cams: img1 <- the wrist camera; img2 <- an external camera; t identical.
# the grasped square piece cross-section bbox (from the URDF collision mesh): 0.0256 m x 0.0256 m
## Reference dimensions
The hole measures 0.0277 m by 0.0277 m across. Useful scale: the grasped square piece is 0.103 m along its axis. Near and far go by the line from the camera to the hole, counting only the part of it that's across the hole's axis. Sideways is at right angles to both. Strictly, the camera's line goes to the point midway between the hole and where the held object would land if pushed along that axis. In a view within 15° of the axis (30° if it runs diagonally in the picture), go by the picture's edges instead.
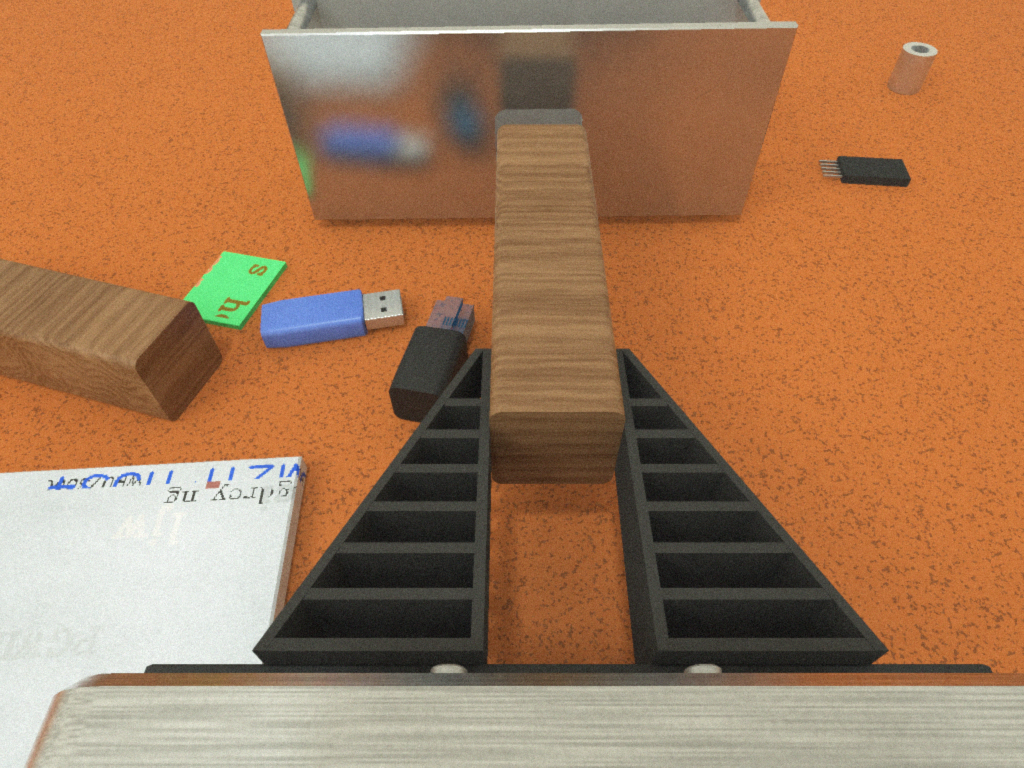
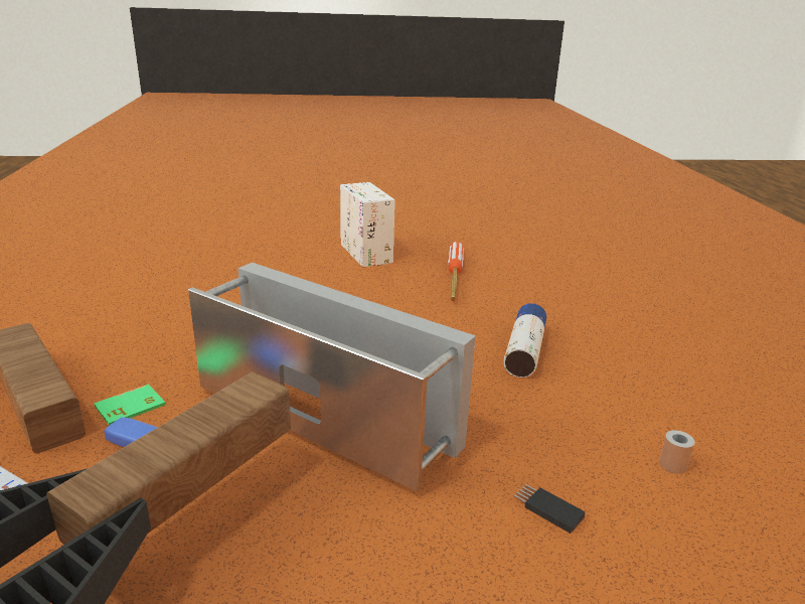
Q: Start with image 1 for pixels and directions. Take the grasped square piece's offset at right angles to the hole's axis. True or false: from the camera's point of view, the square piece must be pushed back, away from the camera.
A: True

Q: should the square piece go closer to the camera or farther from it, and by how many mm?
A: farther from the camera, 7 mm

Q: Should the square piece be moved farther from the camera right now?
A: Yes
